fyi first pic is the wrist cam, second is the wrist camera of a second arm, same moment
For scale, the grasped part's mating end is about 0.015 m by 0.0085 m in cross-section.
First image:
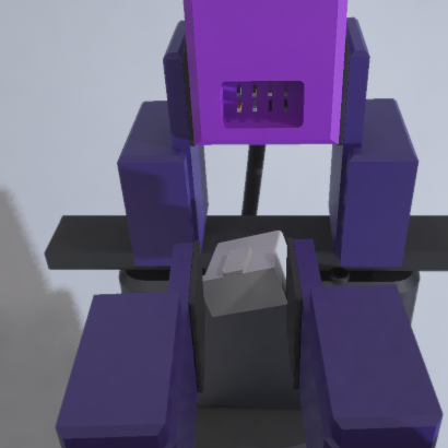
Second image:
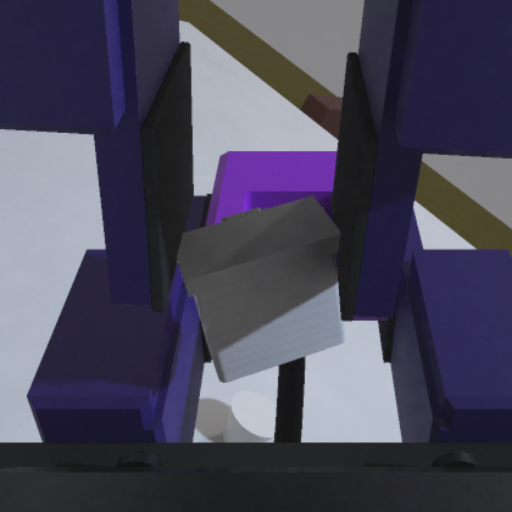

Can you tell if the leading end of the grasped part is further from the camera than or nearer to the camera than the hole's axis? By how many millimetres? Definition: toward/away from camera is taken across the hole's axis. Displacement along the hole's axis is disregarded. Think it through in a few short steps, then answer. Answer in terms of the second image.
The second image: leading end at (275, 341), hole at (293, 205)
The first image: leading end at (254, 252), hole at (262, 105)
Let g be the gap along the axis, d the offset away from the second image's camera, and s the offset to the right in the second image
s ≈ -2.6 mm
In the second image it looks -15.8 mm out along the axis: 0.86 g + 0.52 d + 0.01 s = -15.8
In the first image it looks 31.1 mm out along the axis: 0.35 g - 0.93 d - 0.08 s = 31.1
Solving: g = 1.4 mm, d = -32.7 mm
Final answer: Nearer, 32.7 mm
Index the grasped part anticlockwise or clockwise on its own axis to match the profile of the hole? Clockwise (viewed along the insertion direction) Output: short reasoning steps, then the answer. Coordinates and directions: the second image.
Across its leading end, its midline runs from (212, 362) to (335, 321)
Matched to the hole, that would run from (211, 348) to (339, 334)
So it's rolled about 18° anticlockwise
Final answer: Clockwise
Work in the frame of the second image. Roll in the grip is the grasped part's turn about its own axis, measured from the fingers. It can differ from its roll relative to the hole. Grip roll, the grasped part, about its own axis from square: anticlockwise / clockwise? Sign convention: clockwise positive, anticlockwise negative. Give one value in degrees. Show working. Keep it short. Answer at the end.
Across its leading end, its midline runs from (212, 362) to (335, 321)
Square in the fingers, that would run from (211, 348) to (339, 334)
So it's rolled about 18° anticlockwise
Final answer: -18
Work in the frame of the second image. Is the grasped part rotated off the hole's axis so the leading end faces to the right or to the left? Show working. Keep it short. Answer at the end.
Leading end at (275, 341)
10 mm back along its center line: (261, 272)
If it were straight, that would be at (273, 272)
The difference has a component of 12.6 px to the left
At about 9.23 px/mm, that's 12.6 / 9.23 = 1.4 mm
Its back end leans asin(1.4 / 10) = 8° that way, so its leading end points to the right
Final answer: Right
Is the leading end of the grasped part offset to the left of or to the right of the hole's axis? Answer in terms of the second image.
Left
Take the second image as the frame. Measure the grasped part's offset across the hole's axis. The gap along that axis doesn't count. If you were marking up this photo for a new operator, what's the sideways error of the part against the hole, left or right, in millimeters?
Left, 2.6 mm
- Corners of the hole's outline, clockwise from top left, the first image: (219, 81), (304, 80), (303, 127), (221, 128)
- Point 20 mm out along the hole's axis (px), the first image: (259, 150)
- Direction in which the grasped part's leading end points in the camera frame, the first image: [0.18, -0.56, 0.81]
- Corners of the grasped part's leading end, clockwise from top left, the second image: (205, 339), (322, 301), (348, 343), (221, 386)
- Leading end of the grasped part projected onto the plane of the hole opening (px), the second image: (275, 349)
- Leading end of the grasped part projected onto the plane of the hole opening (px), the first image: (254, 249)
